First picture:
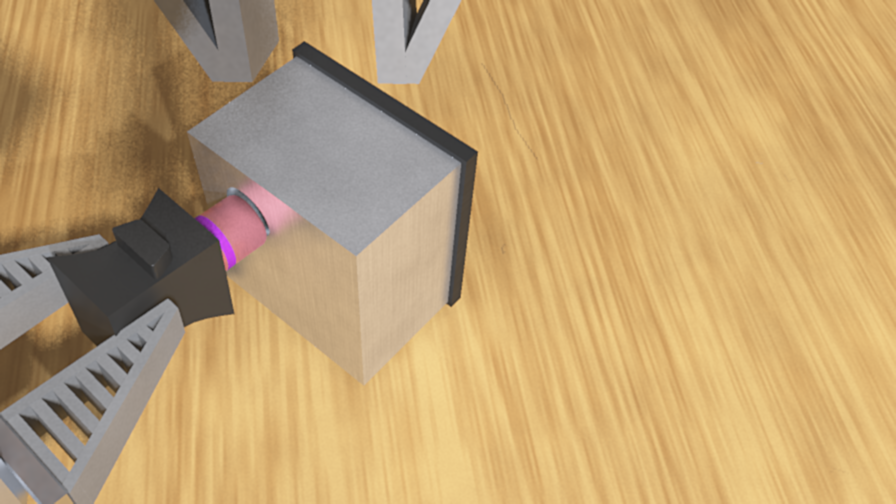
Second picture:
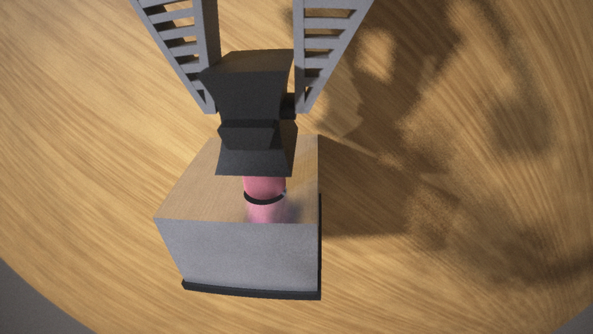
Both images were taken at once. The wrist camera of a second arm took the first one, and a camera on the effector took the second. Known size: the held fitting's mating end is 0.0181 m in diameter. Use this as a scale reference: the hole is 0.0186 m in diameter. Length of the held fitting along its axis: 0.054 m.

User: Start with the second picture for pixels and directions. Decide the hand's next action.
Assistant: Tilt the held fitting's back end 3° away from the camera, pivoting on its leading end. Move the held fitting 2.3 mm towards the camera. Then slide it straight in.
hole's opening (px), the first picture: (247,212)
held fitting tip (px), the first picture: (247,218)
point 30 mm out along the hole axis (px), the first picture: (170,273)
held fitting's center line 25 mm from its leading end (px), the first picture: (181,264)
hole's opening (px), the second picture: (265,191)
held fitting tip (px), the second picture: (265,186)
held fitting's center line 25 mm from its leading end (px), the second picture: (259,135)
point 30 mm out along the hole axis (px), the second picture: (255,125)
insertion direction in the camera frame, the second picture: [0.06, 0.85, 0.52]
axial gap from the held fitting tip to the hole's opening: 0.7 mm
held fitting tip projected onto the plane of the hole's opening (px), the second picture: (265,188)
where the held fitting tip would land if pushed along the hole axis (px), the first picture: (249,217)
